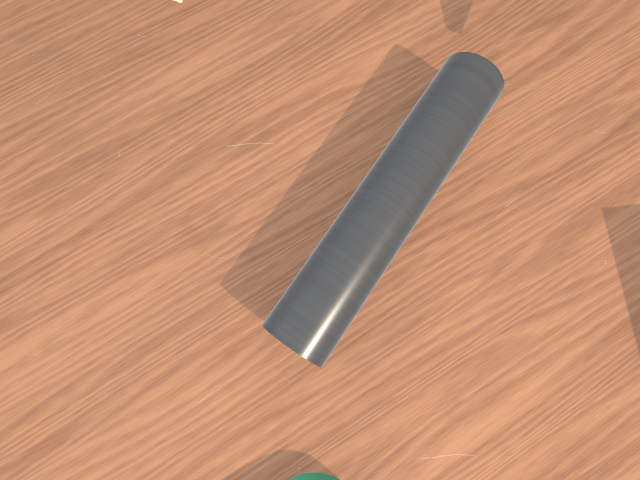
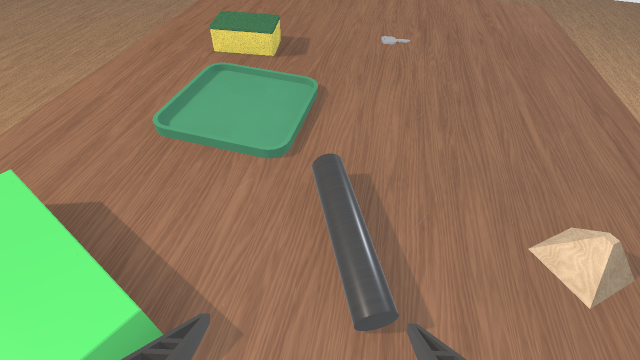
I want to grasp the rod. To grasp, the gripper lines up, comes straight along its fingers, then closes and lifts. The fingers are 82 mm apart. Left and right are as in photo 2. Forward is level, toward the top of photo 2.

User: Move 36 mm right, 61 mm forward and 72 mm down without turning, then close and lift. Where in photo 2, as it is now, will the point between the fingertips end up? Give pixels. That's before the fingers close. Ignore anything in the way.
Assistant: [360, 274]

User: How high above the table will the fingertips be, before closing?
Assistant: 18 mm

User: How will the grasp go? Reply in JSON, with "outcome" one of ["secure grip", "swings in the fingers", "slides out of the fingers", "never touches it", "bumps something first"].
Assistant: {"outcome": "secure grip"}

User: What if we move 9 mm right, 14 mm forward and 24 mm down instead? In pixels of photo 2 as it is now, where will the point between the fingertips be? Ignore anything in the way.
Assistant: [327, 313]

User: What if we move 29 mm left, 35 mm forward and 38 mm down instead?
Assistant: [258, 284]

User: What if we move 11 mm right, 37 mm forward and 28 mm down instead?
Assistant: [329, 274]

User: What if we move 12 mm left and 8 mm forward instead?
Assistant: [281, 304]

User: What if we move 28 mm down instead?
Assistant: [307, 345]

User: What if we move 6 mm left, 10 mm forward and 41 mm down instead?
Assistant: [297, 331]

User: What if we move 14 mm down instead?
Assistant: [308, 335]
